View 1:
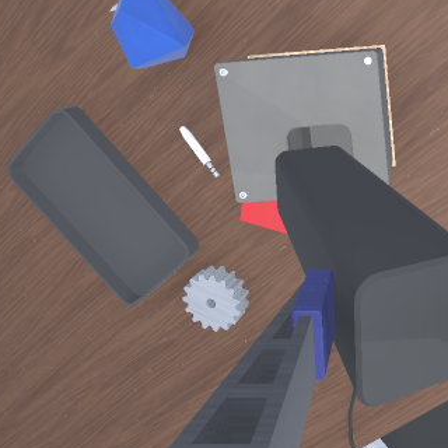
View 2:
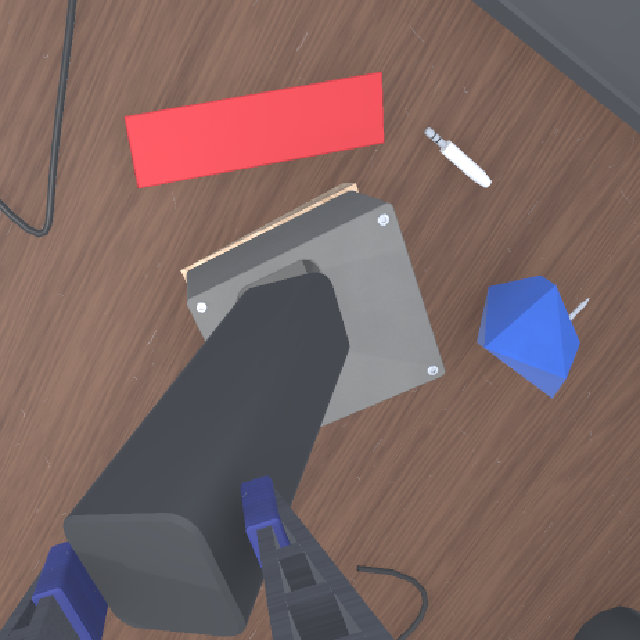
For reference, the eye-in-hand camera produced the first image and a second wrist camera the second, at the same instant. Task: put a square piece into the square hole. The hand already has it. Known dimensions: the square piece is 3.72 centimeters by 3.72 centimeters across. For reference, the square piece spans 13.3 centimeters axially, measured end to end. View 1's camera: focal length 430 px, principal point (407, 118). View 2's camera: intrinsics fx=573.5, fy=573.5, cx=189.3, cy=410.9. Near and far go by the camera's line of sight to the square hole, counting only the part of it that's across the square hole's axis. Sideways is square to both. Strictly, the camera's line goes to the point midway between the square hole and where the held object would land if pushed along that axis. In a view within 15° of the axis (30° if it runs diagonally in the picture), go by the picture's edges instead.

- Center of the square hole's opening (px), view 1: (320, 157)
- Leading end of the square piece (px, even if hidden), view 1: (311, 181)
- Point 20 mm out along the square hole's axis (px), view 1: (313, 167)
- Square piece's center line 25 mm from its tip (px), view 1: (323, 196)
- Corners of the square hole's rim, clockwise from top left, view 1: (285, 129), (348, 124), (355, 184), (293, 189)
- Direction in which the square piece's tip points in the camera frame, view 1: [-0.42, -0.16, 0.89]
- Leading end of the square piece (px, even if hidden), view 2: (295, 322)
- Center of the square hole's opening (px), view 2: (289, 312)
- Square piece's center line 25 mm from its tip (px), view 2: (278, 352)
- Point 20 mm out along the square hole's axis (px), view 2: (297, 326)
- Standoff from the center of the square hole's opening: 28.7 mm
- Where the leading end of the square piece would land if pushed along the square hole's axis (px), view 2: (284, 303)
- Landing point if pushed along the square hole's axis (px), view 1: (322, 165)
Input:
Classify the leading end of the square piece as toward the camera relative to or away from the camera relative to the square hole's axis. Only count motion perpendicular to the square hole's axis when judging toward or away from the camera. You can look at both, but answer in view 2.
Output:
Toward
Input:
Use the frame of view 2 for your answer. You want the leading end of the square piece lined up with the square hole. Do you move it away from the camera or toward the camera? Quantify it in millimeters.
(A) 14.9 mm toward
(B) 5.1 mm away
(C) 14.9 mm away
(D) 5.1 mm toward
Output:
B
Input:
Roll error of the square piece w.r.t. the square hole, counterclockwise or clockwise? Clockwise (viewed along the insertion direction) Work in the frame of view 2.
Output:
Clockwise
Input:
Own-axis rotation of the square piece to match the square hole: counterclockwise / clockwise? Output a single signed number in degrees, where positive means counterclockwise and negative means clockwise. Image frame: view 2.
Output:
4.5
